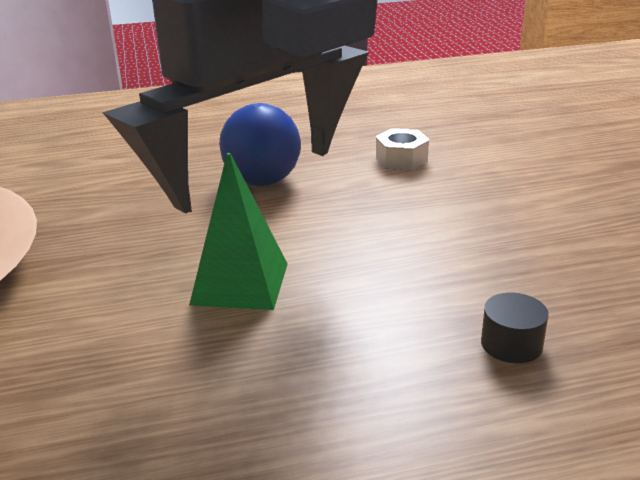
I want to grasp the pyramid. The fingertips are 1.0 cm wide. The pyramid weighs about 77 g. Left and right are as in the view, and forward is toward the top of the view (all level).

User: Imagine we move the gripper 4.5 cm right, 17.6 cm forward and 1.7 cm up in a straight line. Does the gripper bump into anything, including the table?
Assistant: No
